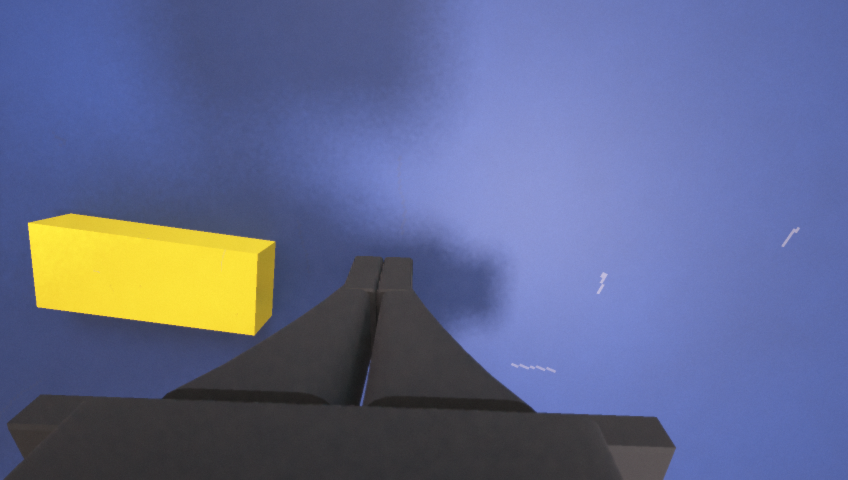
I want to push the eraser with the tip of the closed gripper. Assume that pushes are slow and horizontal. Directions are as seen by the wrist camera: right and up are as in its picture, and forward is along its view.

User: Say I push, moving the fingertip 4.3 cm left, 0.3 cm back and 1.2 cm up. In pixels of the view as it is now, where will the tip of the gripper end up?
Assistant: [212, 242]

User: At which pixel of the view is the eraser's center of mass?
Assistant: [160, 273]

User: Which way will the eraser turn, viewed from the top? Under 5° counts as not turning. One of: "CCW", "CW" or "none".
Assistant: CCW
